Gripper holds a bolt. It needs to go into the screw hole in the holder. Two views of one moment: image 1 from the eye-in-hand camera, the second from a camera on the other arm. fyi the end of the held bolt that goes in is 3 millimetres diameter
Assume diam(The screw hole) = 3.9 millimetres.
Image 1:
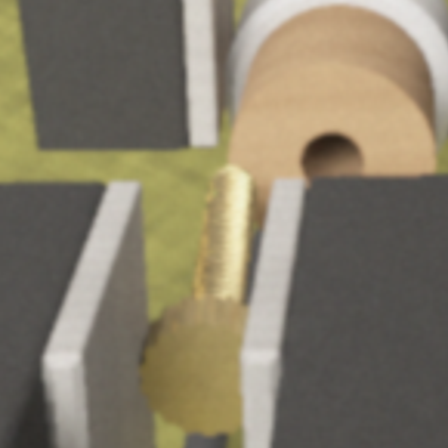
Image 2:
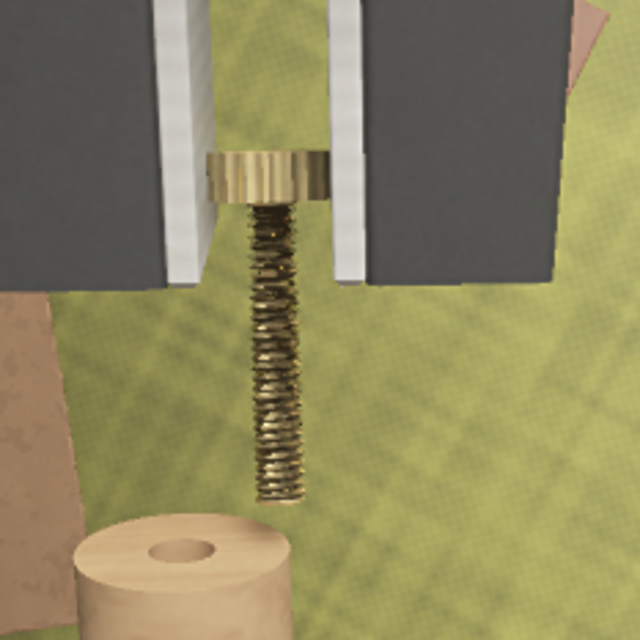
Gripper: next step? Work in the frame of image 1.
Tilt the bolt's back end 2° left and 9° to the near side, pivoting on its tip. Move the bolt 6 mm right and 2 mm to the near side. Then push it straight in.
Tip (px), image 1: (233, 187)
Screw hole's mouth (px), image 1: (332, 161)
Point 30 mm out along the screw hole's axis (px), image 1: (306, 371)
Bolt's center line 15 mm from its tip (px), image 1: (214, 327)
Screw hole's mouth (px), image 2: (181, 550)
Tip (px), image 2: (280, 501)
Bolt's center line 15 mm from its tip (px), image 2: (272, 239)
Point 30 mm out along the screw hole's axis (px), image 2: (153, 23)
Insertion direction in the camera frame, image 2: [0.02, 0.93, 0.37]
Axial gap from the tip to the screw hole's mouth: 3 mm
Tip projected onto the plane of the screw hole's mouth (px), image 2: (281, 546)
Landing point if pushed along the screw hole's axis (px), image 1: (237, 171)
